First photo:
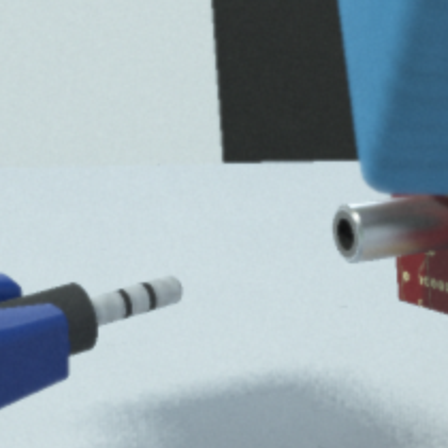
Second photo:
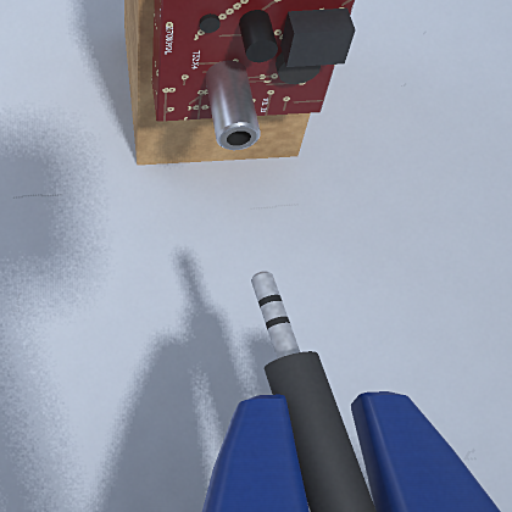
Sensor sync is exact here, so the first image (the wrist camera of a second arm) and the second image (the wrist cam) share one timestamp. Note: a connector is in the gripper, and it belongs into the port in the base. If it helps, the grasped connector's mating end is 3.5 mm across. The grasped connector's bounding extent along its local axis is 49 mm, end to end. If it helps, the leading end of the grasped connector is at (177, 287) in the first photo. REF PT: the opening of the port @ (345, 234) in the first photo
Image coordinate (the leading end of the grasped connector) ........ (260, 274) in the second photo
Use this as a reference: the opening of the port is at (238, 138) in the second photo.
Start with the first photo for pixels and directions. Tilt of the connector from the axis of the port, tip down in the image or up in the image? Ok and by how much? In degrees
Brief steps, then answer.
Tip at (177, 287)
10 mm back along its center line: (108, 308)
If it were straight, that would be at (102, 299)
The difference has a component of 9.5 px down in the image
At about 8.49 px/mm, that's 9.5 / 8.49 = 1.1 mm
Its tail end leans asin(1.1 / 10) = 6° that way, so its tip points up in the image
Final answer: up, 6 deg

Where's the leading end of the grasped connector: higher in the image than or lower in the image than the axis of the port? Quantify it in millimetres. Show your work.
Tip at (177, 287), port at (345, 234)
Gap along the axis ≈ 24.5 mm
Pushed straight in, it lands at (347, 262)
Its miss has a component of 27.8 px down in the image
Scale that way ≈ 7.86 px/mm
Offset = 27.8 / 7.86 = 3.5 mm
Final answer: lower, 3.5 mm

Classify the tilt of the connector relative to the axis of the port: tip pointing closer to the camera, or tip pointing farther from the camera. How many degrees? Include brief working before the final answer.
If it were straight, the connector would be seen about 66° from end-on
It's seen about 59° from end-on
Its tail end leans 66 - 59 = 7° closer to the camera, so its tip points farther from the camera
Final answer: farther, 7 deg

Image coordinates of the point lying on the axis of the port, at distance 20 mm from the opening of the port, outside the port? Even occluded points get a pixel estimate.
(207, 254)

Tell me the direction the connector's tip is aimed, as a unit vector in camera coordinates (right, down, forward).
[0.84, -0.12, 0.52]

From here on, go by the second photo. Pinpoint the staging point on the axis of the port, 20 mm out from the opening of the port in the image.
(258, 238)

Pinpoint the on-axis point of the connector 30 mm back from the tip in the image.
(331, 477)

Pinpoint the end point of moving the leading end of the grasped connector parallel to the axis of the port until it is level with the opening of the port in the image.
(236, 150)

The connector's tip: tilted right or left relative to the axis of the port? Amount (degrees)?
left, 8 deg

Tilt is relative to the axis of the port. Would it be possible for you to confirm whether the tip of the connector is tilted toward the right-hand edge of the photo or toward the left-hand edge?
It is tilted toward the left-hand edge.
